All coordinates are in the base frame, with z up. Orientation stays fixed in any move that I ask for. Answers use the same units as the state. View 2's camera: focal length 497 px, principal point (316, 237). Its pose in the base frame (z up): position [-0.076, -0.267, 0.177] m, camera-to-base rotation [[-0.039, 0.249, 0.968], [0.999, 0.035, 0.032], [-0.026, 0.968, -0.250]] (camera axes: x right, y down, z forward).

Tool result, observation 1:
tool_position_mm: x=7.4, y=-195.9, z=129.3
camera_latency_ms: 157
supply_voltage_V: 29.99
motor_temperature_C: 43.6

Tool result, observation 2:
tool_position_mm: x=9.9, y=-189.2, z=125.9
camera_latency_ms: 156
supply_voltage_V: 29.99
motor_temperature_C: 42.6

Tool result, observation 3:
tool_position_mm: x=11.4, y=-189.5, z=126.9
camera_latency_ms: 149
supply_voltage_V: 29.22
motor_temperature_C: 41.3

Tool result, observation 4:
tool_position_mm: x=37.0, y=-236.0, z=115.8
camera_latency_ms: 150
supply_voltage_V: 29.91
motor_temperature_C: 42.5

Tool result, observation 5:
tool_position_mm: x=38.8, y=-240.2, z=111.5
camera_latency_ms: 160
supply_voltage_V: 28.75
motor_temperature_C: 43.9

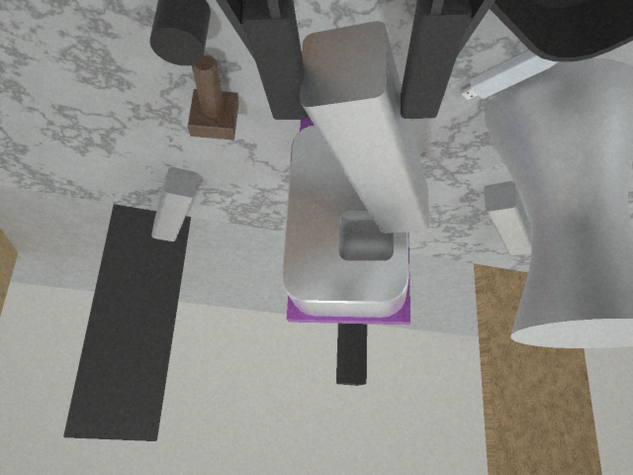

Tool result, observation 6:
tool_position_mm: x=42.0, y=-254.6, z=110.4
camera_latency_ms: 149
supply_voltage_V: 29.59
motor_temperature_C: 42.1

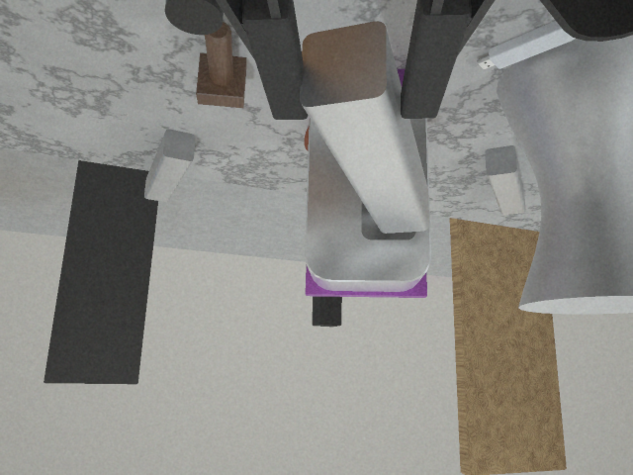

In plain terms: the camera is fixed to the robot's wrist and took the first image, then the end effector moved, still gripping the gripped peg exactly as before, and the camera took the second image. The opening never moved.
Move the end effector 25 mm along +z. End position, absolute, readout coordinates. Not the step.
x=42.0, y=-254.6, z=135.4
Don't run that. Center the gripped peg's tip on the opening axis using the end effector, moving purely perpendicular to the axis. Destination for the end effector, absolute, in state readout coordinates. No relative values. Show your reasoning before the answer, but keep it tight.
Now at x=42.0, y=-254.6, z=110.4
Move by x=0.6, y=-5.5, z=-0.6
x: 42.0 + 0.6 = 42.6
y: -254.6 - 5.5 = -260.1
z: 110.4 - 0.6 = 109.8
So: x=42.6, y=-260.1, z=109.8
